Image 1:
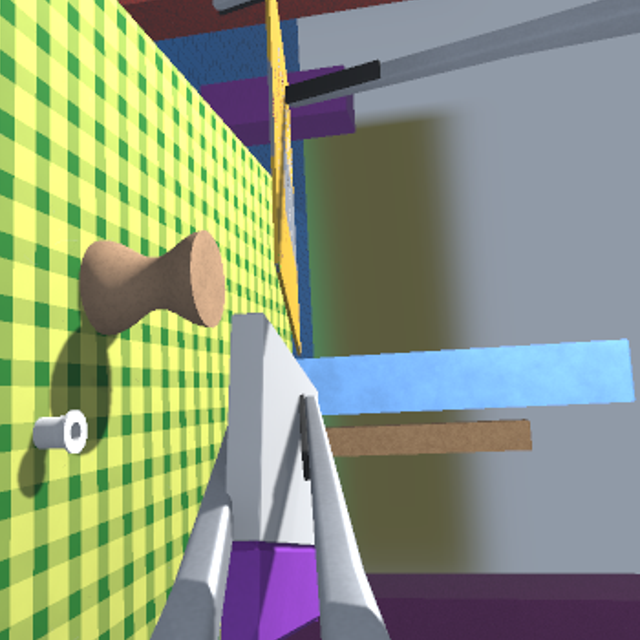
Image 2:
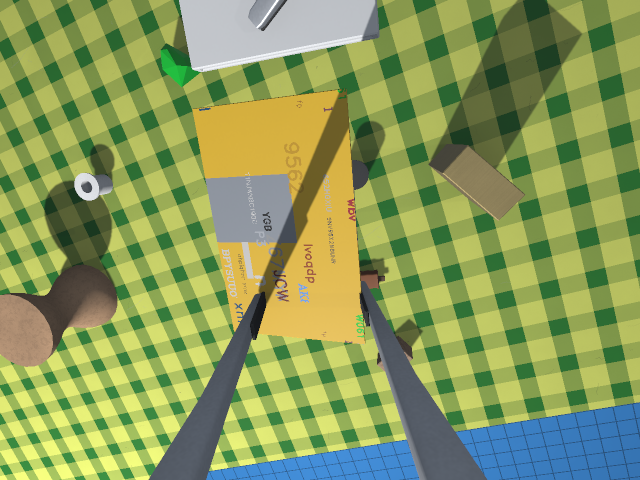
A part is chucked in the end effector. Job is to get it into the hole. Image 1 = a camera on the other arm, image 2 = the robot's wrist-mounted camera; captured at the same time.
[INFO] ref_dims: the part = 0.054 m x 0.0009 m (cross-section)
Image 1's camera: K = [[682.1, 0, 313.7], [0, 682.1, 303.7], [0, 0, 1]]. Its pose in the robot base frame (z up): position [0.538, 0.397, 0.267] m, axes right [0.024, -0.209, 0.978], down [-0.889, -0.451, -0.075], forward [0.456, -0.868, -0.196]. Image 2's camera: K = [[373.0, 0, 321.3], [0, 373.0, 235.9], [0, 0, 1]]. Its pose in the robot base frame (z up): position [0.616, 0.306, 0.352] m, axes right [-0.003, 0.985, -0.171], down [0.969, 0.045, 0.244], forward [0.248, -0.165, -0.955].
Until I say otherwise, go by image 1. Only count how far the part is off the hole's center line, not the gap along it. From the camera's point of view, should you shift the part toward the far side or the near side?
The near side
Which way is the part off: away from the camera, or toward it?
away
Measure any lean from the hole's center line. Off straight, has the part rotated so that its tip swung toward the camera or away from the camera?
Toward the camera
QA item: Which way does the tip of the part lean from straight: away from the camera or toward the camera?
The tip leans 3° toward the camera.
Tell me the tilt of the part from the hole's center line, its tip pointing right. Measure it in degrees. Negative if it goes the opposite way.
2
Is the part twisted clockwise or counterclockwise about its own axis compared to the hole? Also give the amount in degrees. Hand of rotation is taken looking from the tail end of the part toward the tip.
counterclockwise, 6 degrees
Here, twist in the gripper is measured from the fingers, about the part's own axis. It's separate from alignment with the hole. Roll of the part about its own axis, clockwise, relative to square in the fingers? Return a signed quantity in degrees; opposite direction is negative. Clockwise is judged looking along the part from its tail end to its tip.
-20
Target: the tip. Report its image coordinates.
(289, 317)
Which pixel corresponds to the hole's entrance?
(283, 359)
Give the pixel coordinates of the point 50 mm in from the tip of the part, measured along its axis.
(282, 131)
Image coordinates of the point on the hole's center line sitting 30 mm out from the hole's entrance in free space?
(283, 227)
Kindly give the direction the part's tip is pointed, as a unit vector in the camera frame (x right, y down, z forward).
[0.05, 0.92, -0.38]
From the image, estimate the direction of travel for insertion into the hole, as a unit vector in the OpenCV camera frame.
[0.01, 0.94, -0.35]
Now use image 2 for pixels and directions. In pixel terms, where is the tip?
(263, 99)
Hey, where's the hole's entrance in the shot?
(281, 54)
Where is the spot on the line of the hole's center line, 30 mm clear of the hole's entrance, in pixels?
(295, 155)
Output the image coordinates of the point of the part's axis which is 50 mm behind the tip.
(283, 248)
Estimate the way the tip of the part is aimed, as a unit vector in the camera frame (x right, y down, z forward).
[-0.10, -0.95, -0.29]
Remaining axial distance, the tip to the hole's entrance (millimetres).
12 mm
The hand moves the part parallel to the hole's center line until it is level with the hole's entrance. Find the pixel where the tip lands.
(257, 59)
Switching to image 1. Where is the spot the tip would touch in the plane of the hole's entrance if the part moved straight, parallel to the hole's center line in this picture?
(289, 369)
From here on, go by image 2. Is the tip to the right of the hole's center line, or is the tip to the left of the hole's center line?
left
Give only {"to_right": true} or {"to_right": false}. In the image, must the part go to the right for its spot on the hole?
{"to_right": true}
